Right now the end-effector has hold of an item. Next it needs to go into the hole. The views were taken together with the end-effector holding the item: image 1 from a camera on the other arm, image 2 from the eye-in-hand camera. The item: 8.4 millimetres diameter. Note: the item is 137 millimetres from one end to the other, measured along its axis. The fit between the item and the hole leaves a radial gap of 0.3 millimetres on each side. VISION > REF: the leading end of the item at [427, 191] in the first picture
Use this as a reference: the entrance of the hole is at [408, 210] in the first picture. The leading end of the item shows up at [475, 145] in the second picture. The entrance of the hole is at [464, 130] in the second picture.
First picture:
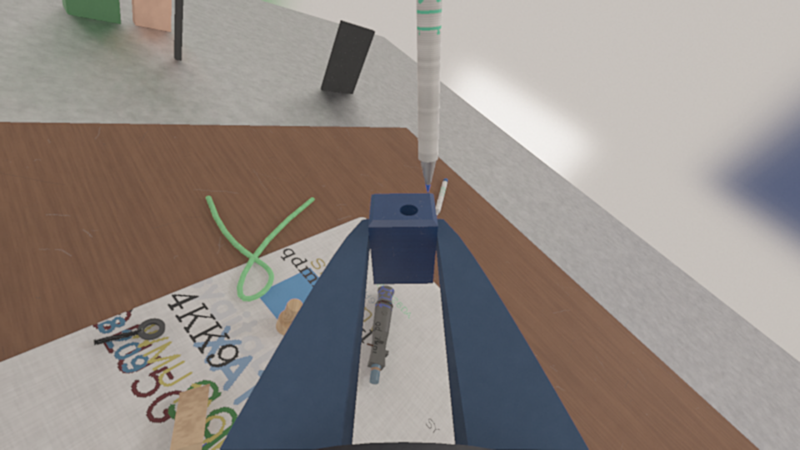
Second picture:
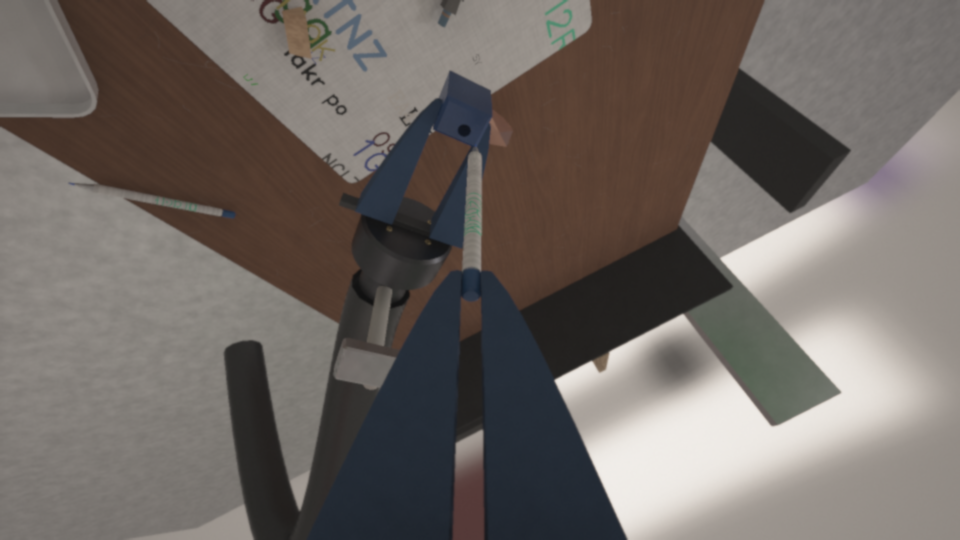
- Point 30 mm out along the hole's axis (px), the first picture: [409, 153]
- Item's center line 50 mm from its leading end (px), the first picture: [428, 74]
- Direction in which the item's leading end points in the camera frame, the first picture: [0.05, 0.78, 0.62]
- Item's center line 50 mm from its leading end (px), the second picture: [474, 185]
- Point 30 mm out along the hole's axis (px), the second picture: [463, 153]
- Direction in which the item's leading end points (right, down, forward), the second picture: [0.00, -0.69, 0.72]
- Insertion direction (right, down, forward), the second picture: [-0.01, -0.73, 0.68]
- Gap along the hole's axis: 11.2 mm
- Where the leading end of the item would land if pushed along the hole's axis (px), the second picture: [475, 136]
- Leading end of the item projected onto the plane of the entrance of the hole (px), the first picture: [426, 210]
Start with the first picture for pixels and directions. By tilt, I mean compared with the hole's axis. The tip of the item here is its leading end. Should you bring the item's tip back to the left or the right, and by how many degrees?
The left, 2°
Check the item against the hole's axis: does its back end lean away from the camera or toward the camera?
Away
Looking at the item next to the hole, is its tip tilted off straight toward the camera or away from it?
Its tip is tilted off toward the camera.
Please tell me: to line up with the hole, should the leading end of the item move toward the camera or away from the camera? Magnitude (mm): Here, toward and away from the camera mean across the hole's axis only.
Away, 0.2 mm
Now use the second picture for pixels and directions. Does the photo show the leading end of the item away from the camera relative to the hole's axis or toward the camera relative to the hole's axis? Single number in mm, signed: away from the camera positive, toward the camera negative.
4.2
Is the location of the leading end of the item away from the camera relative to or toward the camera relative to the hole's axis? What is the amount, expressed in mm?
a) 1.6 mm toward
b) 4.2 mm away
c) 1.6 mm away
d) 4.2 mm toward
b
